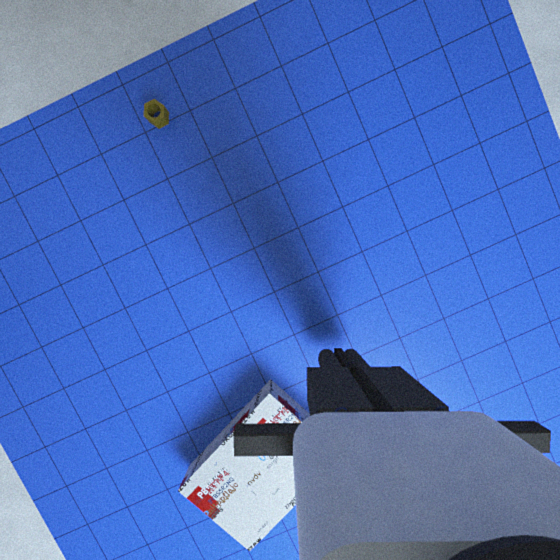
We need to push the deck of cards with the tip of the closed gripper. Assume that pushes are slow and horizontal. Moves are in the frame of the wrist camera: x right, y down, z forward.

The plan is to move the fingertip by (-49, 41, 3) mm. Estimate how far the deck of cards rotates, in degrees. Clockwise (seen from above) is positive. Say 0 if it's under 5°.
-19

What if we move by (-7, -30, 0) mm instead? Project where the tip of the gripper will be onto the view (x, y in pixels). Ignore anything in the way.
(327, 311)

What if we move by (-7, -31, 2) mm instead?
(326, 310)
